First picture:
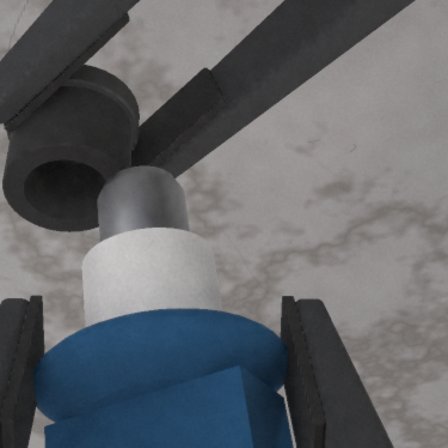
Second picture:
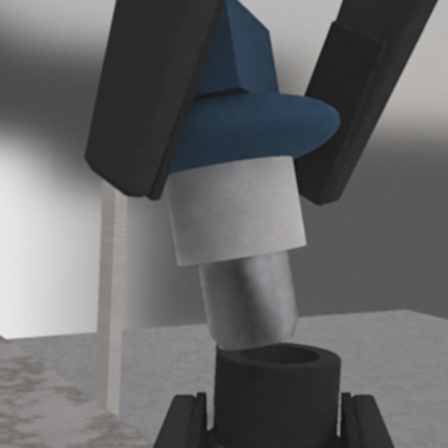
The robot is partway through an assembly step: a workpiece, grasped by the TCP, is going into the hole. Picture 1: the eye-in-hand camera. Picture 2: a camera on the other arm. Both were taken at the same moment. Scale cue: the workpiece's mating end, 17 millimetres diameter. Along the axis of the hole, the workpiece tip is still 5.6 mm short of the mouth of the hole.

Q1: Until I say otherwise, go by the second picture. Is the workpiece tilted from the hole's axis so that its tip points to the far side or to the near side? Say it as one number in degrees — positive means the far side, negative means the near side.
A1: -3
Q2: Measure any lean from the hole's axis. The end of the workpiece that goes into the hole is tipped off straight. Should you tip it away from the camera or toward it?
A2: away
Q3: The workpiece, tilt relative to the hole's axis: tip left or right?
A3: Right
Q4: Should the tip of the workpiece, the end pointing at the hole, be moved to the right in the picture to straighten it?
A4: No
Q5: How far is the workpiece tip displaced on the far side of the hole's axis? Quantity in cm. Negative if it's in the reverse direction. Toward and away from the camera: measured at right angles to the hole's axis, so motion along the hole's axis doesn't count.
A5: -1.6
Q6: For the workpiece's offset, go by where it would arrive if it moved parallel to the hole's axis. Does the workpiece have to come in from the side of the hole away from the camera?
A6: No
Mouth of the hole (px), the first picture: (66, 190)
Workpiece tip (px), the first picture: (139, 186)
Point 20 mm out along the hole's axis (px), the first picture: (58, 267)
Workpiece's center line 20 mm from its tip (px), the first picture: (149, 278)
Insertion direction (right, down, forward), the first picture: [0.01, -0.64, 0.77]
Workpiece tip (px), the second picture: (256, 341)
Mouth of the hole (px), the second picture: (279, 353)
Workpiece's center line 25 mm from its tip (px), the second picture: (235, 211)
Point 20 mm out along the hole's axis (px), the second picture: (284, 259)
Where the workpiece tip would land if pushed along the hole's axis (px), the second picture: (254, 370)
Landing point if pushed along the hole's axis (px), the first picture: (140, 166)
